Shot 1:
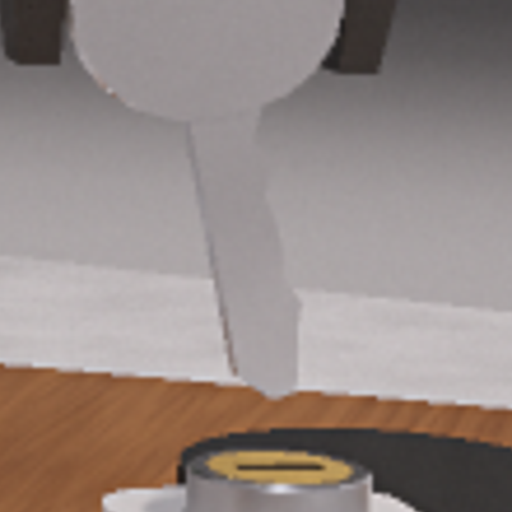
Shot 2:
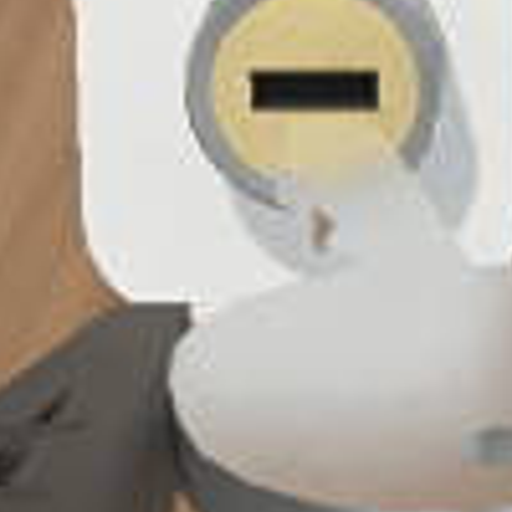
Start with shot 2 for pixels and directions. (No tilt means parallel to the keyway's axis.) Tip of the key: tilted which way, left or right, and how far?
14° to the left

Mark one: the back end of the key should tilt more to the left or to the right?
left

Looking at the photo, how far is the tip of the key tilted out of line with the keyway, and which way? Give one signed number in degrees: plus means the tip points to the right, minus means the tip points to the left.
-14°

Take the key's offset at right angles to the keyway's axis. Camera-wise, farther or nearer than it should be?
Farther

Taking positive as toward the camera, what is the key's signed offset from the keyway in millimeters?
-1 mm

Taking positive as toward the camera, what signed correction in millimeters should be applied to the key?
+1 mm
